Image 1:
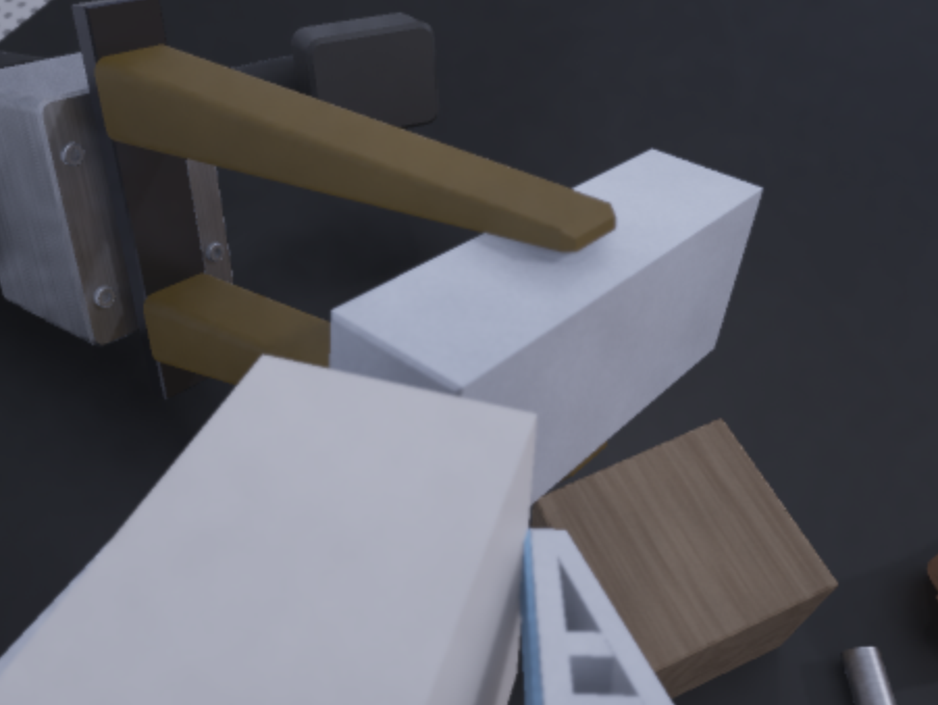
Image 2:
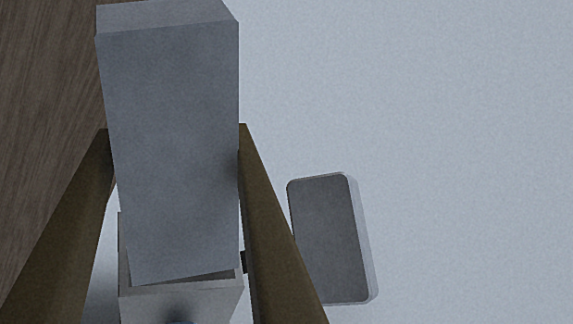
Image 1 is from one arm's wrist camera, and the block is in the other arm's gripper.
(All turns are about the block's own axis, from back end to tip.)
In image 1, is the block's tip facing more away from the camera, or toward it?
Toward
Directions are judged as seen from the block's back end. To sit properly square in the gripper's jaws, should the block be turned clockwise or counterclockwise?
Clockwise
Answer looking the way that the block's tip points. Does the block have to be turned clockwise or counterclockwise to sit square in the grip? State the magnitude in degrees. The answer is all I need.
10.1° clockwise
